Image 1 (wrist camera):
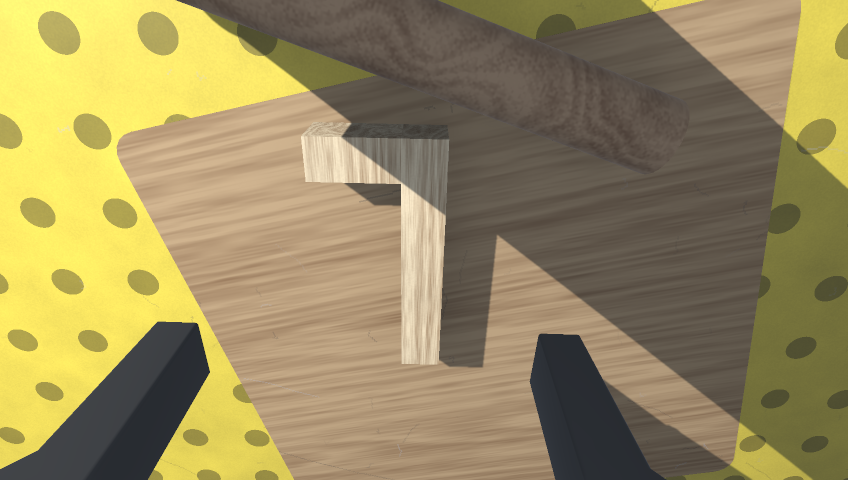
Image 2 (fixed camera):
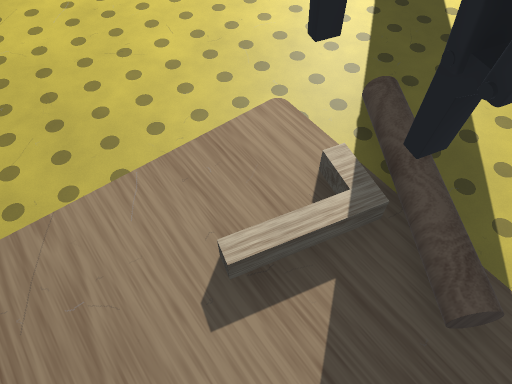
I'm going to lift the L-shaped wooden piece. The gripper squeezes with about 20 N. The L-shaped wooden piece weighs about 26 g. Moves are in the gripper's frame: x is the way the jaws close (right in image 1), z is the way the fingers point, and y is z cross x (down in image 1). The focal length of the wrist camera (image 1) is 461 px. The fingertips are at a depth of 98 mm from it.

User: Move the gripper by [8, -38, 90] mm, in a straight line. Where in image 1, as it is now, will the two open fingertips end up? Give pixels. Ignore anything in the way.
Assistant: [319, 88] and [522, 96]

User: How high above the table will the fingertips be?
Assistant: 9 mm

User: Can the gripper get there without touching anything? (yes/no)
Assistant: no

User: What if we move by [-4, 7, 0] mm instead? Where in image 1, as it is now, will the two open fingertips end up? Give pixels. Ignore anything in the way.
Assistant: [190, 371] and [510, 381]

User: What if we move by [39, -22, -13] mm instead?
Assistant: [380, 307] and [802, 321]

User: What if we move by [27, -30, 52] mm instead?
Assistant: [360, 145] and [607, 153]

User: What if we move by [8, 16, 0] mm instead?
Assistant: [254, 405] and [559, 414]

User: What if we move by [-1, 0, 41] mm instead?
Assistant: [260, 252] and [501, 260]

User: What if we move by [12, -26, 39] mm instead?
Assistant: [296, 170] and [566, 179]

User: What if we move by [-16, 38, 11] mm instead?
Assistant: [191, 426] and [447, 434]
